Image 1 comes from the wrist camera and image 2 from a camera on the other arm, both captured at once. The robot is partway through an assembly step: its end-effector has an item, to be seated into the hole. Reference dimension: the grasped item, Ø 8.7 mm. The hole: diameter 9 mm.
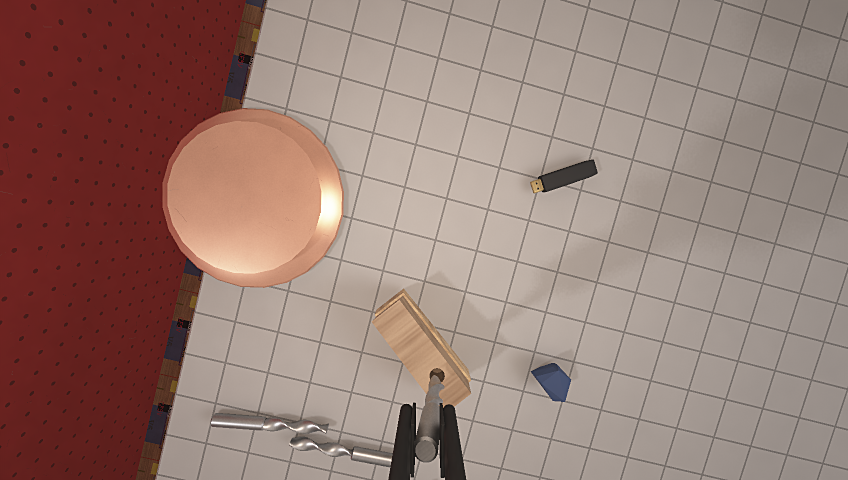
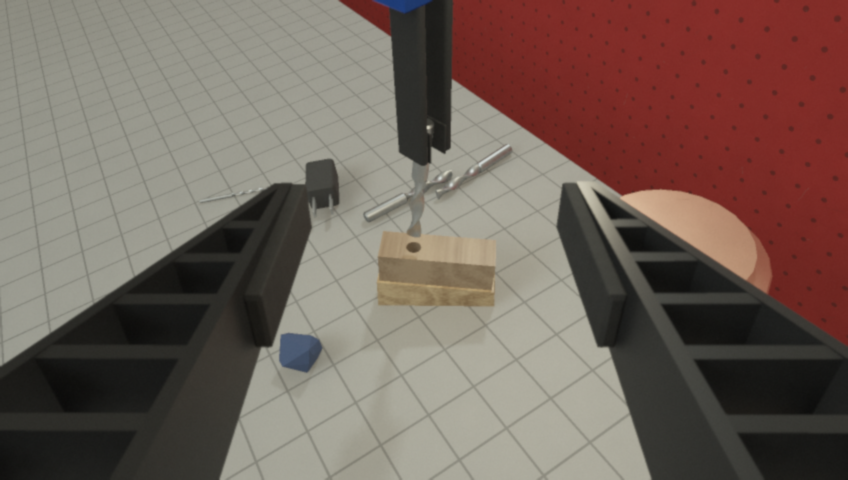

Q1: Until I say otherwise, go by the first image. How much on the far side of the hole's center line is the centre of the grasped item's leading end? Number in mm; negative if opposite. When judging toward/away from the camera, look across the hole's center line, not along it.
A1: 0
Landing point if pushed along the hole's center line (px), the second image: (413, 247)
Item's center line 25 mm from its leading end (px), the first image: (434, 398)
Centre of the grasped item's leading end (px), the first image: (437, 382)
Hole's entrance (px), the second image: (413, 247)
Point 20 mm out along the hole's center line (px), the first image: (437, 388)
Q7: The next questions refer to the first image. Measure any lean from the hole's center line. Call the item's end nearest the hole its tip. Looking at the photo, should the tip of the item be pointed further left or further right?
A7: It should be pointed further left.
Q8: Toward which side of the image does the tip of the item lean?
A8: Right
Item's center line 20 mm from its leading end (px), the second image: (416, 209)
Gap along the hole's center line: 11 mm
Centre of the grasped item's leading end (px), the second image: (413, 234)
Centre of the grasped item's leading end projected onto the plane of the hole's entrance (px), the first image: (437, 375)
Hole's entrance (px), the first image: (437, 375)
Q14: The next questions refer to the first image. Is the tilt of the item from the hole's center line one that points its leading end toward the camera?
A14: No
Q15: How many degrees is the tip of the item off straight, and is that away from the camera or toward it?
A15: 2.9°, away from the camera
